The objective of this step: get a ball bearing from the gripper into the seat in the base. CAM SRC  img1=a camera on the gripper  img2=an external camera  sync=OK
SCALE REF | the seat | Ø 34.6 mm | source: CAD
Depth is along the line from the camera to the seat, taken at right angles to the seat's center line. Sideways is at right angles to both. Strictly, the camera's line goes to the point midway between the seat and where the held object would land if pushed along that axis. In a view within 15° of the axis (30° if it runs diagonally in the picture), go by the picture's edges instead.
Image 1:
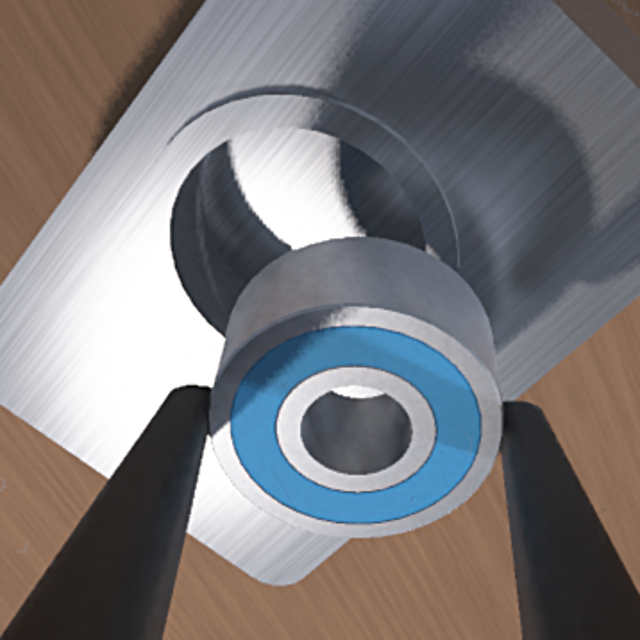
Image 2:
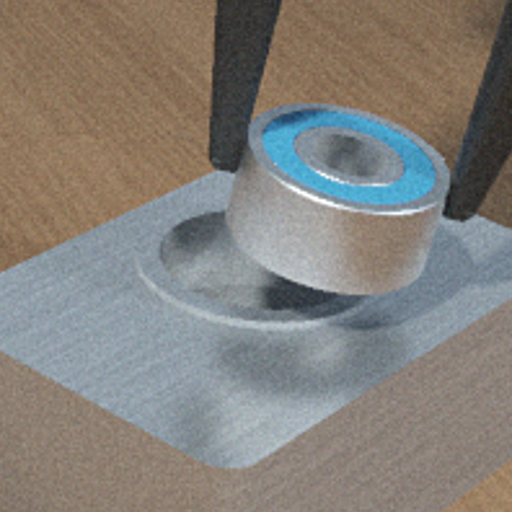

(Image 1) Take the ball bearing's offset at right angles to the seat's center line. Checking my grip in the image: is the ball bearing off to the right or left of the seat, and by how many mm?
Right, 12.3 mm
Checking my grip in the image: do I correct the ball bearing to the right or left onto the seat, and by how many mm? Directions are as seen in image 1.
Left, 12.3 mm
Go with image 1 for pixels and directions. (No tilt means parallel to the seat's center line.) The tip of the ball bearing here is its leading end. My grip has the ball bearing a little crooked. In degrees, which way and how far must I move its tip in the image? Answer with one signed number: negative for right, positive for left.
-8°
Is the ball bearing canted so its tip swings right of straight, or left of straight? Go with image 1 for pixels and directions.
Left
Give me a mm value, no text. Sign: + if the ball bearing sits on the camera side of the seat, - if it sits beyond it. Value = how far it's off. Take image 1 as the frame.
-4.7
